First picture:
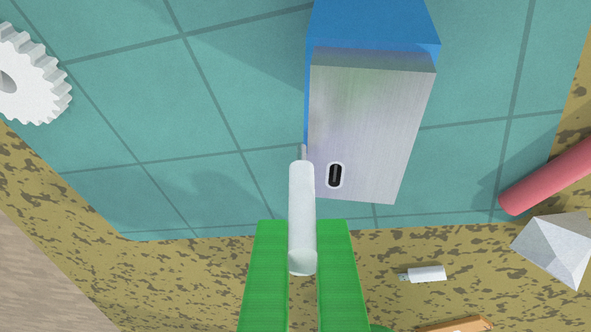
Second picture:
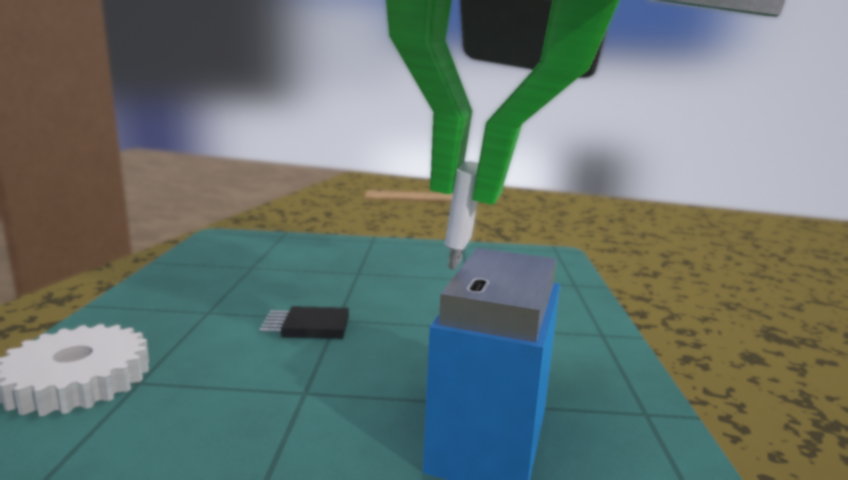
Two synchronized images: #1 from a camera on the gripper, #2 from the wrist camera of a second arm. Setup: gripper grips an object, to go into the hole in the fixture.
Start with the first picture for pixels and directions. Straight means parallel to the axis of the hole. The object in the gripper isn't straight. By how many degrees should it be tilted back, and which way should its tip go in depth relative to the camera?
5.0°, tip away from the camera
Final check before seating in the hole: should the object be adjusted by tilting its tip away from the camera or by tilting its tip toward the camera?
It should be adjusted by tilting its tip 5.0° away from the camera.
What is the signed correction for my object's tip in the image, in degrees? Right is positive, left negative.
7.2°
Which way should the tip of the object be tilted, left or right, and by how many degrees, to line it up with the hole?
Right, 7.2 degrees
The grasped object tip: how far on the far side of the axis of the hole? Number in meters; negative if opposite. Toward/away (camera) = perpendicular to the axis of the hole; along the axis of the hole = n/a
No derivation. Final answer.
-0.0083
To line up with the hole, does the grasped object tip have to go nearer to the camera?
No
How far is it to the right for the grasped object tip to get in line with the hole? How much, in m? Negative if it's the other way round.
0.0093
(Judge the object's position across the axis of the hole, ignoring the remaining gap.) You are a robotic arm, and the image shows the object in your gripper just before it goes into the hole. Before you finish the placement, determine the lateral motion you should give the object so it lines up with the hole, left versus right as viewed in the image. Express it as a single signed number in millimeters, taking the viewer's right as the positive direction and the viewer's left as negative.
+9.3 mm
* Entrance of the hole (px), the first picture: (334, 175)
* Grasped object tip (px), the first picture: (301, 154)
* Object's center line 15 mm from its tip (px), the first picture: (301, 204)
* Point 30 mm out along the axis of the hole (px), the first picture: (328, 277)
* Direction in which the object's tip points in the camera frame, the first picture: [0.00, -0.77, 0.64]
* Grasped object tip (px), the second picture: (454, 263)
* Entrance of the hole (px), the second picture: (478, 285)
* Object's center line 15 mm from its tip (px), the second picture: (462, 215)
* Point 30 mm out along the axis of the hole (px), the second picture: (486, 175)
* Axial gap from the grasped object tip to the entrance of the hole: 0.0021 m
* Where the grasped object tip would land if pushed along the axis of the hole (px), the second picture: (454, 270)
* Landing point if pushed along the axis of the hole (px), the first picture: (302, 149)
